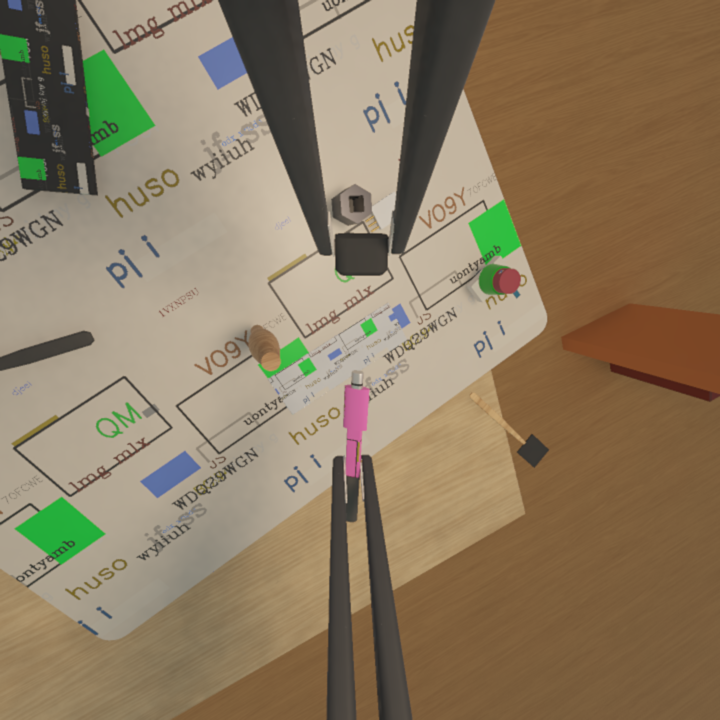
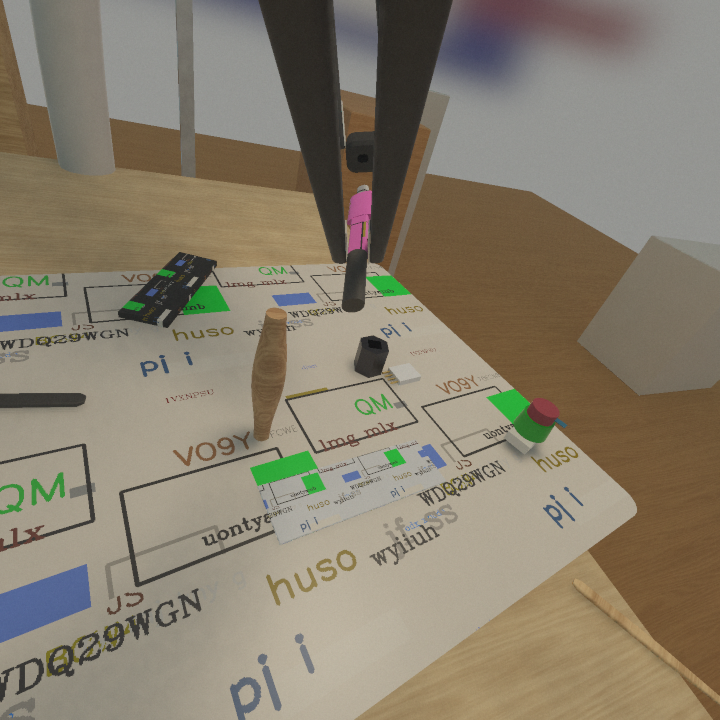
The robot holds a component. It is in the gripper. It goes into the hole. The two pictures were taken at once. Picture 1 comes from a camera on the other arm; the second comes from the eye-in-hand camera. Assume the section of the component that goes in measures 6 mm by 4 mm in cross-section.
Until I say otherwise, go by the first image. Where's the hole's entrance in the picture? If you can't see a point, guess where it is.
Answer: (358, 272)

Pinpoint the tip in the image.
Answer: (357, 371)

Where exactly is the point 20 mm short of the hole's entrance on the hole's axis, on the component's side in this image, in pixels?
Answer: (357, 315)

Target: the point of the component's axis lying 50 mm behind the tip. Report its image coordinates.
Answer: (353, 455)

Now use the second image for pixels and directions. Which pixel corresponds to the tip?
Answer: (363, 188)

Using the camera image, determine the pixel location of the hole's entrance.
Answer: (363, 158)

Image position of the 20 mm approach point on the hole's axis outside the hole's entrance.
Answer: (363, 172)

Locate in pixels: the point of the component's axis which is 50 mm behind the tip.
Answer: (358, 239)

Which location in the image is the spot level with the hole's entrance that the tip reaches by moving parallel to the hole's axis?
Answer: (362, 151)

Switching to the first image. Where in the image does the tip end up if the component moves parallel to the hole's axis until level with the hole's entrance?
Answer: (358, 274)

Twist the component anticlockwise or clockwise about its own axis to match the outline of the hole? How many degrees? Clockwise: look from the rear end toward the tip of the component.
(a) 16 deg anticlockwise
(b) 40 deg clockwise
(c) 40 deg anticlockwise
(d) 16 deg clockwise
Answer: d

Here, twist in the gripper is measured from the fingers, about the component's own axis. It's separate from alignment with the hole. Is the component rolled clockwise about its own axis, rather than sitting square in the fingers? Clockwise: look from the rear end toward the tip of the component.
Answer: No

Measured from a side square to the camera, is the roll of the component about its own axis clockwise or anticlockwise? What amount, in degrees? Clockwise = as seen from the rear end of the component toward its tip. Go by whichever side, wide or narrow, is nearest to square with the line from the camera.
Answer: Hard to tell from this view: somewhere between 13 deg clockwise and 26 deg anticlockwise. A closer look or another angle would help.

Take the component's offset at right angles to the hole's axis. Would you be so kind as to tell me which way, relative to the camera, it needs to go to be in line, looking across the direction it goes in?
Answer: Away from the camera

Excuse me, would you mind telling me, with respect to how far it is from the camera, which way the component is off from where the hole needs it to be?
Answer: Too near the camera

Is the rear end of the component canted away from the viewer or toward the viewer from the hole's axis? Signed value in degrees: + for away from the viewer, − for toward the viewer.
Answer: -1

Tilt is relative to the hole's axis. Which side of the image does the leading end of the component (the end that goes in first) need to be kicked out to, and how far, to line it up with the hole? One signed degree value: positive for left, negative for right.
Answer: 2°
